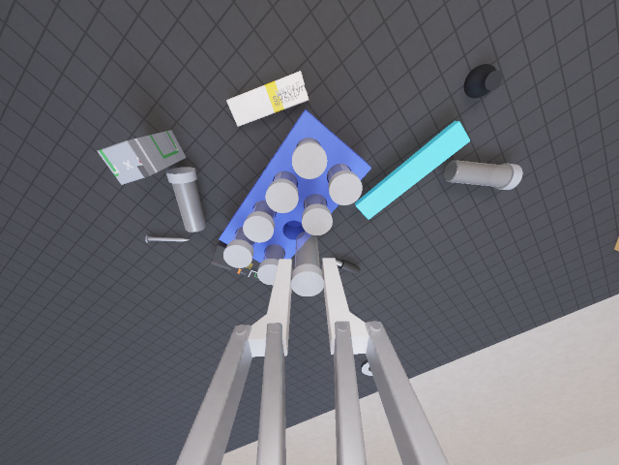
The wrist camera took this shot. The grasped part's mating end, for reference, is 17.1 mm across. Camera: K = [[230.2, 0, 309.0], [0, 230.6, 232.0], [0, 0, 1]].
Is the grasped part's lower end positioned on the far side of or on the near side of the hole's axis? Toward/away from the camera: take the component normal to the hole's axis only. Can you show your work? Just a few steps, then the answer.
Tip at (306, 239), hole at (293, 230)
Gap along the axis ≈ 7.7 mm
Pushed straight in, it lands at (306, 234)
Its miss has a component of 4.2 px to the far side
Scale that way ≈ 1.04 px/mm
Offset = 4.2 / 1.04 = 4.0 mm
So: far side
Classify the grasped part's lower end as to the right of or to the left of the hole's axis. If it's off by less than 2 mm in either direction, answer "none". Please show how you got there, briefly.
Tip at (306, 239), hole at (293, 230)
Gap along the axis ≈ 7.7 mm
Pushed straight in, it lands at (306, 234)
Its miss has a component of 12.7 px right
Scale that way ≈ 1.21 px/mm
Offset = 12.7 / 1.21 = 10.5 mm
So: right
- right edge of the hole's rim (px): (305, 230)
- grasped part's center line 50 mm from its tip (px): (307, 283)
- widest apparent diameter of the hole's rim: 22 px
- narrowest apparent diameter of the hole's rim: 19 px
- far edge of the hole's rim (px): (293, 239)
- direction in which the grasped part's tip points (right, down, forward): [-0.02, -0.50, 0.86]
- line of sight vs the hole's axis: 30°
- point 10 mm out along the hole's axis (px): (293, 236)
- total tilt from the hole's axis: 0°
